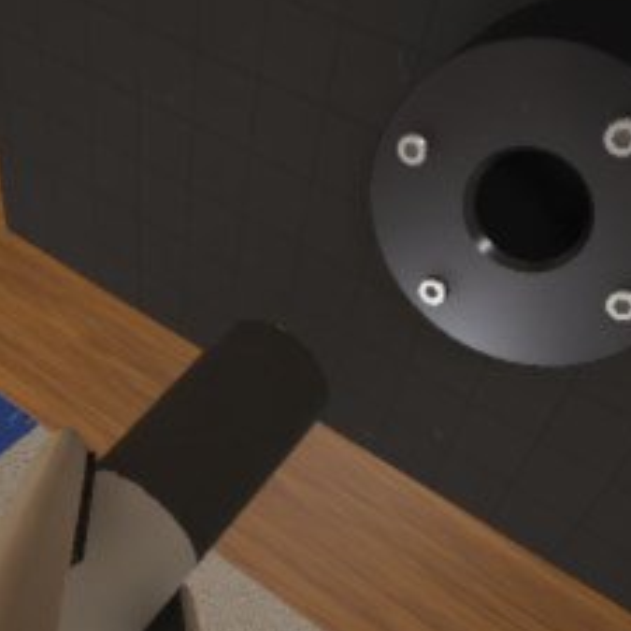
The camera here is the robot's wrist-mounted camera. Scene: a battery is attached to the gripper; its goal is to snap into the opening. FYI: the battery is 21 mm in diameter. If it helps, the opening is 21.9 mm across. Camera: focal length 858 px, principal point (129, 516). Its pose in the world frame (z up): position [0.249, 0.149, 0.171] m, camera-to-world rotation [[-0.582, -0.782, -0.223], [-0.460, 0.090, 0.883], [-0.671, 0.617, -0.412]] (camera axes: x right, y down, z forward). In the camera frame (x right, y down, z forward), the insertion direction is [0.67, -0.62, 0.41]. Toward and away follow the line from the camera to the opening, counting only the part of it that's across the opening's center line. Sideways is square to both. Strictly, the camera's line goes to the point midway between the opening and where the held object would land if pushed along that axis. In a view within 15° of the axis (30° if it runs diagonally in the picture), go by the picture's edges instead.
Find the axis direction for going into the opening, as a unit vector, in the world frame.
[0.00, 0.00, -1.00]
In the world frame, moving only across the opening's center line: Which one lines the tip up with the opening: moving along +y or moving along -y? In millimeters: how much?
-y, 7.1 mm
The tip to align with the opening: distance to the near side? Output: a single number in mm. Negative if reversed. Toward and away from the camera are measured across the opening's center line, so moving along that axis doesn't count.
+4.5
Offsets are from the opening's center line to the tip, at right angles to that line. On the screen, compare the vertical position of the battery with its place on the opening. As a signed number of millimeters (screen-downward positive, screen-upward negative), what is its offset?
-9.8 mm
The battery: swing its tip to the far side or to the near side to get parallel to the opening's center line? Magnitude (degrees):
Far side, 2°
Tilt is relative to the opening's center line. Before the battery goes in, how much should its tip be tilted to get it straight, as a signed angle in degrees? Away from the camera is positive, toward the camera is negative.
+2°
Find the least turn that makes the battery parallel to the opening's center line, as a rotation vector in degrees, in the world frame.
[1, 5, 0]
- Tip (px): (273, 371)
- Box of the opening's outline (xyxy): [469, 154, 585, 265]
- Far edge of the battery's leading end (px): (248, 397)
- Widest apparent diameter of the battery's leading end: 130 px
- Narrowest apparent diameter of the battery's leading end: 77 px
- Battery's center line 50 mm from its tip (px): (74, 595)
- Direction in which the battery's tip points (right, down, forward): [0.62, -0.69, 0.38]
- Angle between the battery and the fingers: 54°
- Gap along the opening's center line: 63.6 mm
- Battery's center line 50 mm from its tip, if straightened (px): (55, 570)
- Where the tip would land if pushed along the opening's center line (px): (472, 190)
